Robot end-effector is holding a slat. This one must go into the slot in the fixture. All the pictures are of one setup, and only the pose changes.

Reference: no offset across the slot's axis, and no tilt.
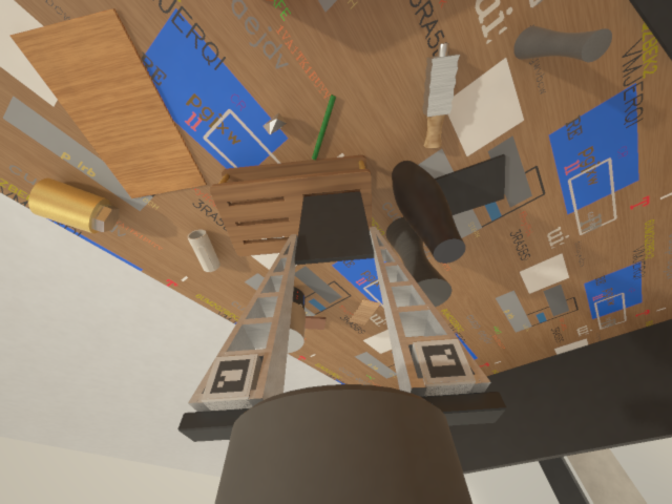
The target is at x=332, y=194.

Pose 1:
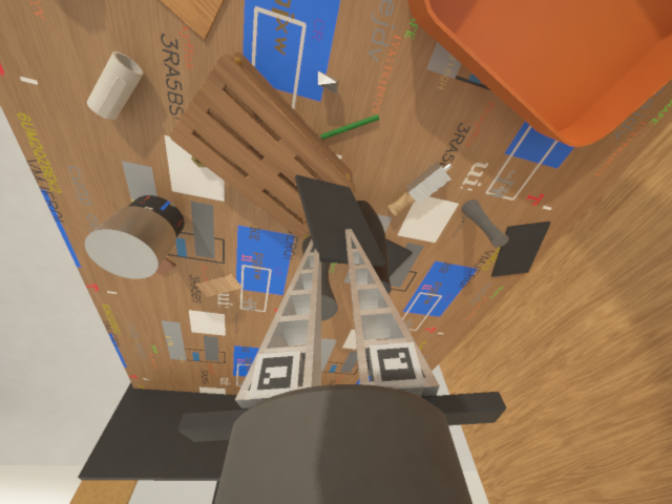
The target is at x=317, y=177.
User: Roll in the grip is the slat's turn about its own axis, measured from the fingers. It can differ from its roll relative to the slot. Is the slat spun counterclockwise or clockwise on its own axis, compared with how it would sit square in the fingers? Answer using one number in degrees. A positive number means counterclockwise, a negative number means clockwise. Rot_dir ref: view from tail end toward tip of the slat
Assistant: -31
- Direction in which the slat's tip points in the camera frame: [-0.26, -0.76, 0.59]

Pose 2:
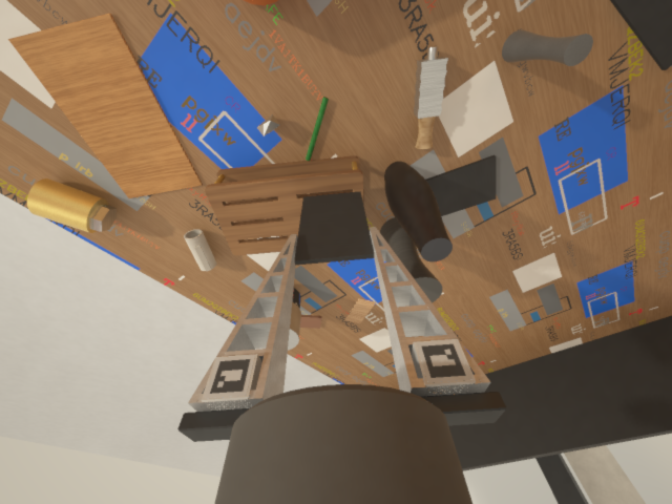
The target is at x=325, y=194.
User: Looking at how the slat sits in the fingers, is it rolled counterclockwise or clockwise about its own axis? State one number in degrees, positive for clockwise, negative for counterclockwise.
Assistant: 0
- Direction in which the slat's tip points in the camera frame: [-0.03, -0.64, 0.77]

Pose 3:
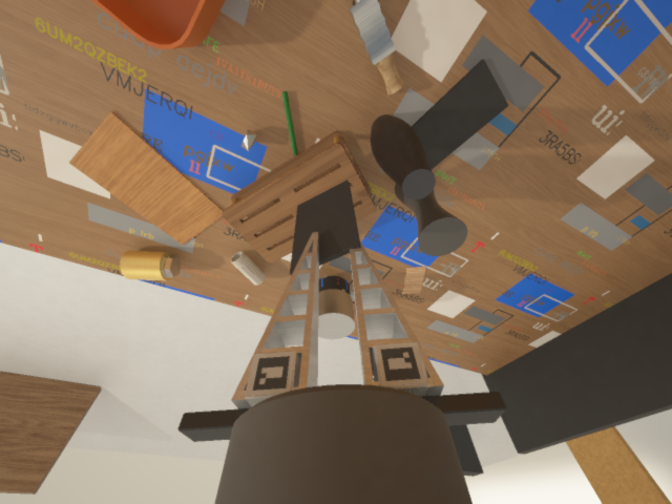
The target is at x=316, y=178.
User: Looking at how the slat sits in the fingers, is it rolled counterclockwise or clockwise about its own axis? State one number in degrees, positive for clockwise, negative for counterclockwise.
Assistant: -23
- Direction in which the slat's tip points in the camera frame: [-0.05, -0.66, 0.75]

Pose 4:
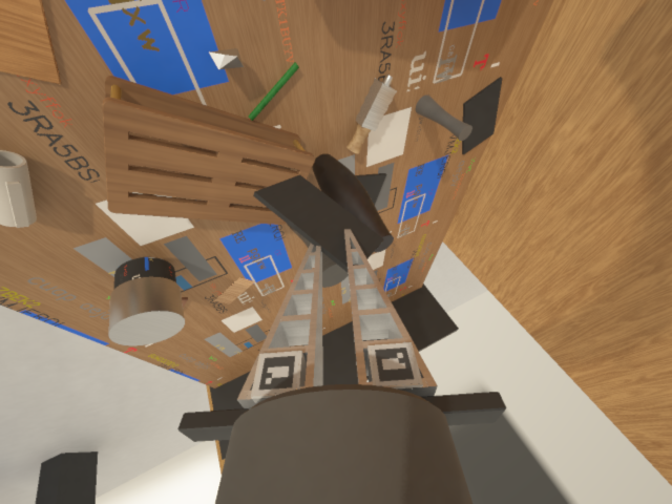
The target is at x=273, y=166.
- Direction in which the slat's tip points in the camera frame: [-0.77, -0.62, 0.14]

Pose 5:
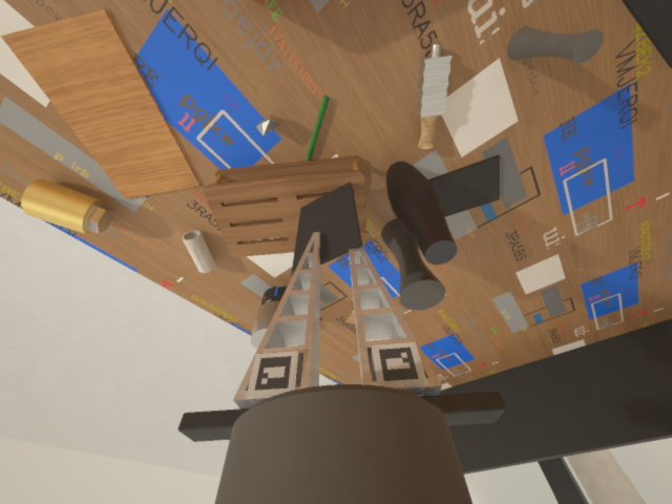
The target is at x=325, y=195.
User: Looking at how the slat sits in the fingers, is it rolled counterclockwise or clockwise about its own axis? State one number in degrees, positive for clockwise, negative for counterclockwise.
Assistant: -24
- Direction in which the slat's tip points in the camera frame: [-0.03, -0.64, 0.77]

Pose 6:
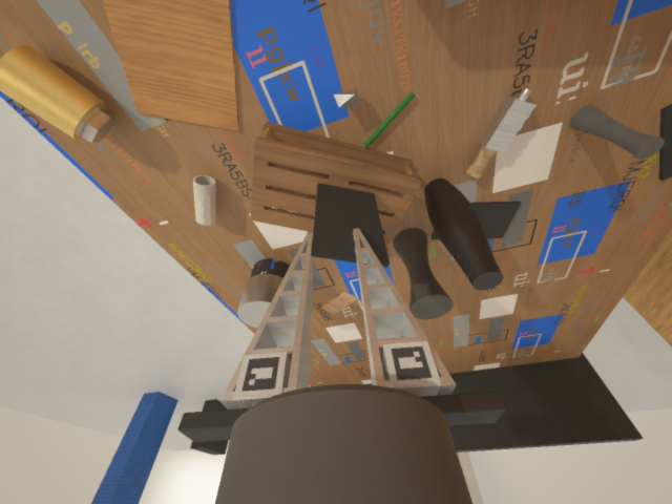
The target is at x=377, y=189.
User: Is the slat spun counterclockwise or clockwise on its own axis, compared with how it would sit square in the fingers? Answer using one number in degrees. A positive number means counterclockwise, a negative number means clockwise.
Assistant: -17
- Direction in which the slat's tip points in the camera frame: [-0.01, -0.69, 0.72]

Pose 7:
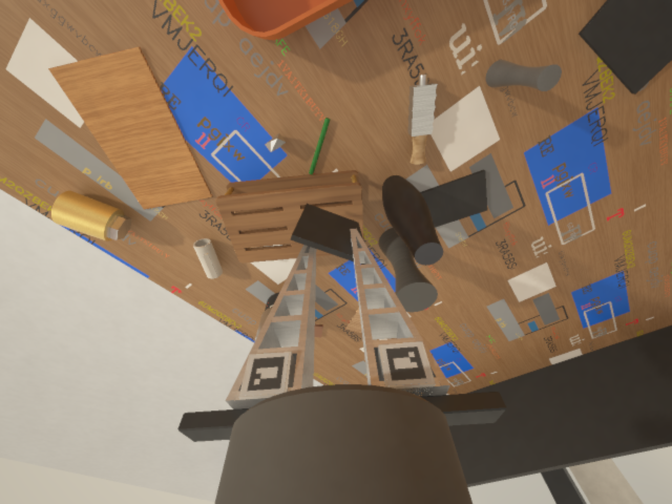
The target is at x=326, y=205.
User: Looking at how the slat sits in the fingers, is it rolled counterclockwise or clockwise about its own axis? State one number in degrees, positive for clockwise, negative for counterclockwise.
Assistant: +26
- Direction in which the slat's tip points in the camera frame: [0.00, -0.39, 0.92]
